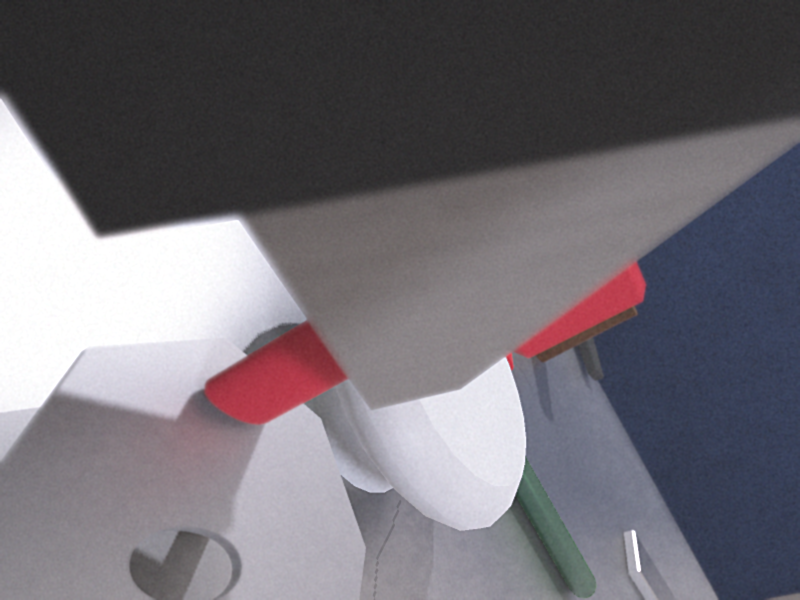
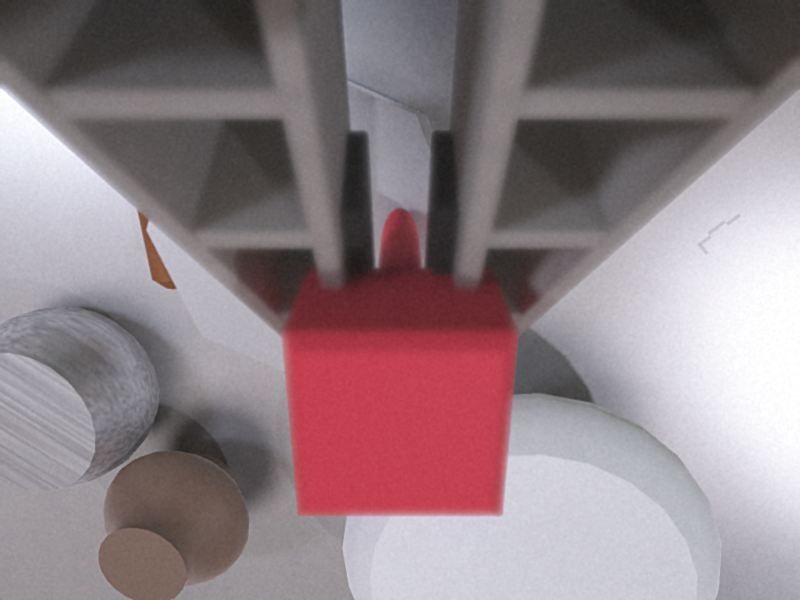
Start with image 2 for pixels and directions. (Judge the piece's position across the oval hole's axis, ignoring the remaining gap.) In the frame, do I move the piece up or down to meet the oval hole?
up
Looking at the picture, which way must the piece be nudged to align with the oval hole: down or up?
Up
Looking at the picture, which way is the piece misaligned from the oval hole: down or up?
Down
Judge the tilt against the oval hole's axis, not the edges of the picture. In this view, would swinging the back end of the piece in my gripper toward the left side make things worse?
No
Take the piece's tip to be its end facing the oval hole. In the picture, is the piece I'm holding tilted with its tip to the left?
Yes
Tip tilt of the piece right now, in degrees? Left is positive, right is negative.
+7°
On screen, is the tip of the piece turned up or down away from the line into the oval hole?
up
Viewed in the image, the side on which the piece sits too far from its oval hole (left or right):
Right
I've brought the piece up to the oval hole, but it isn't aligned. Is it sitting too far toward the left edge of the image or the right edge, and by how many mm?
The right edge, 18.0 mm
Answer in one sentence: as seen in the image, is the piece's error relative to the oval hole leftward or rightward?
Its error is rightward.
